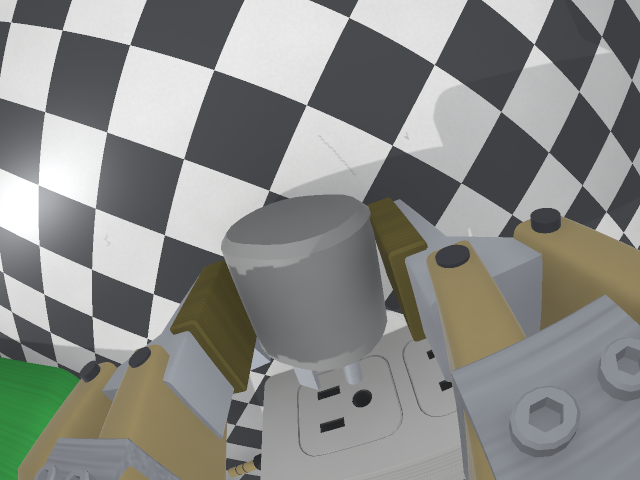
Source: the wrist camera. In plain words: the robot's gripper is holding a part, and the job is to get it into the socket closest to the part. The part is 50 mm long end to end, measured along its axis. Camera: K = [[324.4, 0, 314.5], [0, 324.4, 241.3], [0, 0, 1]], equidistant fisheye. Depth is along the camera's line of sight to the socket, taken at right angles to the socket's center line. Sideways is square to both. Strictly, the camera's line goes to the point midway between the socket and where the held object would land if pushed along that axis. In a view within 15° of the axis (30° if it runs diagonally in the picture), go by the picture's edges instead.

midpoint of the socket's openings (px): (344, 404)
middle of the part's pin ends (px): (336, 374)
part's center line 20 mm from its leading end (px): (321, 324)
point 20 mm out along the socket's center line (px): (317, 372)
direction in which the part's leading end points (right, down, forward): [0.23, 0.88, 0.41]
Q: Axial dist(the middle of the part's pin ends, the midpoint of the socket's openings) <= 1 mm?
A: no
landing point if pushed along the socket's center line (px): (353, 396)
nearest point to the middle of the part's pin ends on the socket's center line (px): (326, 383)
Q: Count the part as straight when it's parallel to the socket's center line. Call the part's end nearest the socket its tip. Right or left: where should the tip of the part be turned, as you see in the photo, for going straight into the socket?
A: right
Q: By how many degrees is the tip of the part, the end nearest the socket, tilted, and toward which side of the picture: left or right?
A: 14° to the left
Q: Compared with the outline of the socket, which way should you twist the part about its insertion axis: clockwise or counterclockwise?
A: Twist it counterclockwise.
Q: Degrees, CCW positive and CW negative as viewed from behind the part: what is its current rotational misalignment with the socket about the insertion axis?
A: -32°
